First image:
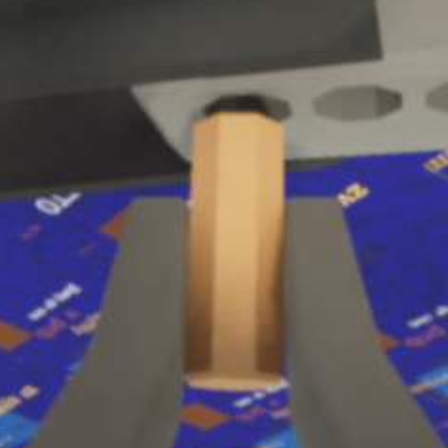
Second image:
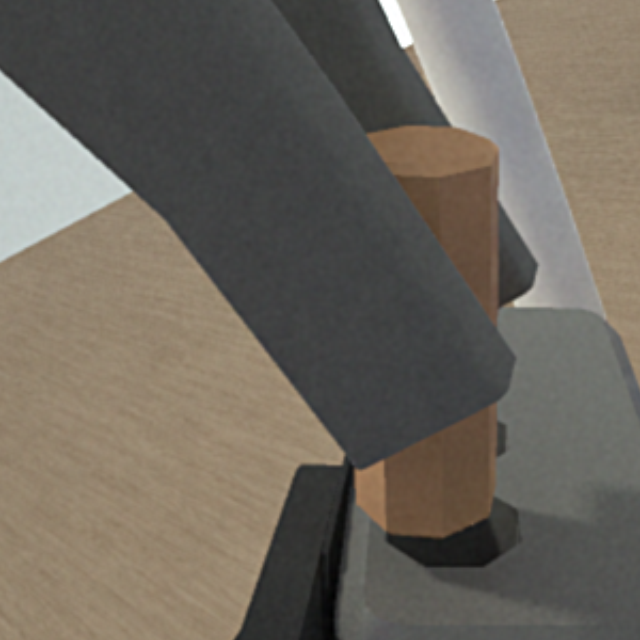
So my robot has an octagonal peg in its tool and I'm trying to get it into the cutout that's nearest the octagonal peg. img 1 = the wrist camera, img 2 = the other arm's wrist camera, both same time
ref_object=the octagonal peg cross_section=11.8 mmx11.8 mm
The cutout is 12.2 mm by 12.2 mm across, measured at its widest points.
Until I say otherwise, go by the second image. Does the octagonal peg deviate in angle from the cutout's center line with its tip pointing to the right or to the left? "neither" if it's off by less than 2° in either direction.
neither
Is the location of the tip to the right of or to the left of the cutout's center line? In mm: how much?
Left, 2.4 mm
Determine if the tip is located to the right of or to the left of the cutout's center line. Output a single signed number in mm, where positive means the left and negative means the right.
2.4
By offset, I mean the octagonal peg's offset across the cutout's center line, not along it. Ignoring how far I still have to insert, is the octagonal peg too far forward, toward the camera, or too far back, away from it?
It's too far forward.
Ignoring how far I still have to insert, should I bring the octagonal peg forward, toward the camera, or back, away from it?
I should bring it back.
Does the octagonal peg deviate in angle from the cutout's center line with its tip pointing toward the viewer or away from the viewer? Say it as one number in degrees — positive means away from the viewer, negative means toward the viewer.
1
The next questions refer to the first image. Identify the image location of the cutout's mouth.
x=247, y=112
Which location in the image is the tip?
x=238, y=127
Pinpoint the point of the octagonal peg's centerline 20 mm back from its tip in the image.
x=235, y=273
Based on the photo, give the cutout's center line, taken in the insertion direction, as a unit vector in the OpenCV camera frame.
[0.00, -0.91, 0.42]
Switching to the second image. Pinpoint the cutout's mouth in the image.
x=452, y=524
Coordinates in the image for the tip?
x=427, y=500
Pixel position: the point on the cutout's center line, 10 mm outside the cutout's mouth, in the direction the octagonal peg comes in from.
x=454, y=427
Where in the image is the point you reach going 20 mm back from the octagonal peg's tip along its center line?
x=424, y=297
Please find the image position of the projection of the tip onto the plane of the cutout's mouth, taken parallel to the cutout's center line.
x=427, y=530
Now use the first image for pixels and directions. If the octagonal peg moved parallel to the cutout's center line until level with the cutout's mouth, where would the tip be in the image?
x=238, y=106
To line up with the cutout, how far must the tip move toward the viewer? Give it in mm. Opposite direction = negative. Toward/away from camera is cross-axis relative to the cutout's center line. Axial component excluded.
-2.2
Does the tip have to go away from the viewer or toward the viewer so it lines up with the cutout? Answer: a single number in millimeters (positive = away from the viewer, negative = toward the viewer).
2.2
